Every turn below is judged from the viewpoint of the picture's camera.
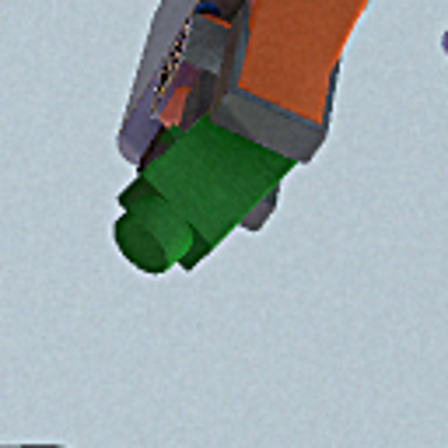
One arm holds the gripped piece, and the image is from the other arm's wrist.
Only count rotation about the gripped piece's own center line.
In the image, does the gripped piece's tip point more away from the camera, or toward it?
toward
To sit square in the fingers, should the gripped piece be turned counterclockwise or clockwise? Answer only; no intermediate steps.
counterclockwise
